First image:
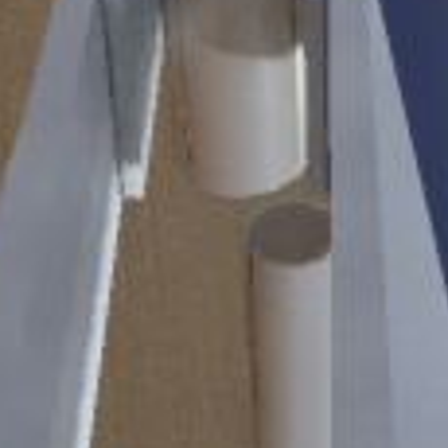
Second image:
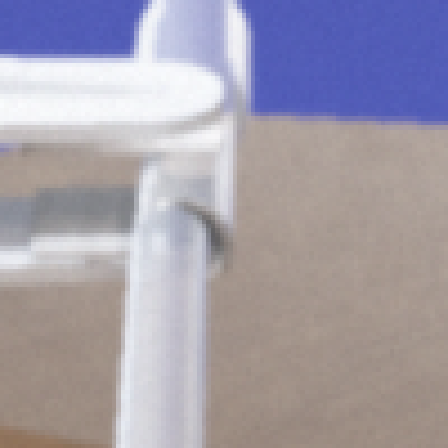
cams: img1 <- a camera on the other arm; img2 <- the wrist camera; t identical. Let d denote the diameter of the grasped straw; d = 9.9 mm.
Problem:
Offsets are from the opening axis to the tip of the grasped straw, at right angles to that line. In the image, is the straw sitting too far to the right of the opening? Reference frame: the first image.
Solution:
Yes

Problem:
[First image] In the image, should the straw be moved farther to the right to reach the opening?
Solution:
No

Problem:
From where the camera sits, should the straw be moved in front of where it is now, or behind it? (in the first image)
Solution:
behind

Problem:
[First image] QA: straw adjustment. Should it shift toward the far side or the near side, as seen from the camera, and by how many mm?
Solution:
Far side, 2 mm
